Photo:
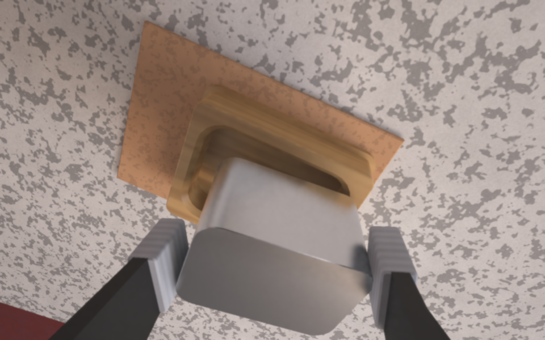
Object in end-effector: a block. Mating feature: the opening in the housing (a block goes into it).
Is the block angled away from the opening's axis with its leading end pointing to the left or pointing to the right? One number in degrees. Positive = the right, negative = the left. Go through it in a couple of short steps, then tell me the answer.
Leading end at (276, 212)
30 mm back along its center line: (271, 286)
If it were straight, that would be at (259, 277)
The difference has a component of 14.2 px to the right
At about 3.66 px/mm, that's 14.2 / 3.66 = 3.9 mm
Its tail end leans asin(3.9 / 30) = 7° that way, so its leading end points to the left
=> -7
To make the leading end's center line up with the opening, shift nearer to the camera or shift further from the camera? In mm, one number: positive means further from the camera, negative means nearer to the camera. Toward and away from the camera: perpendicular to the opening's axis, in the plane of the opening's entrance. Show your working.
Leading end at (276, 212), opening at (261, 197)
Gap along the axis ≈ 4.4 mm
Pushed straight in, it lands at (278, 205)
Its miss has a component of 2.7 px further from the camera
Scale that way ≈ 2.25 px/mm
Offset = 2.7 / 2.25 = 1.2 mm
=> -1.2
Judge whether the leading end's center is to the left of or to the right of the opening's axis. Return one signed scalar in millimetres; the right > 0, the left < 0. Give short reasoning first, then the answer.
Leading end at (276, 212), opening at (261, 197)
Gap along the axis ≈ 4.4 mm
Pushed straight in, it lands at (278, 205)
Its miss has a component of 18.9 px to the right
Scale that way ≈ 2.75 px/mm
Offset = 18.9 / 2.75 = 6.9 mm
=> 6.9
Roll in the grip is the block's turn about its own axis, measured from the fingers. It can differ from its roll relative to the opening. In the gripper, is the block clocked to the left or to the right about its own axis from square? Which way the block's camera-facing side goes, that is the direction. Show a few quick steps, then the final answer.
Across its leading end, its midline runs from (209, 190) to (339, 233)
Square in the fingers, that would run from (208, 213) to (347, 212)
So it's rolled about 25° to the right
=> right
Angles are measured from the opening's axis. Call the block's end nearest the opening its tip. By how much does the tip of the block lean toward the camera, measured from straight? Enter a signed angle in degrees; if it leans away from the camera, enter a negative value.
5°
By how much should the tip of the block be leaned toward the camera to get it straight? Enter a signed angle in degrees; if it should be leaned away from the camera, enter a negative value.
-5°
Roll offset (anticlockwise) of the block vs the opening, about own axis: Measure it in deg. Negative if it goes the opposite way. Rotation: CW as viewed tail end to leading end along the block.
0
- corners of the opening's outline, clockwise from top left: (208, 122), (353, 187), (305, 260), (181, 206)
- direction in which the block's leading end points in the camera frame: [0.06, -0.57, 0.82]
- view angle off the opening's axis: 35°
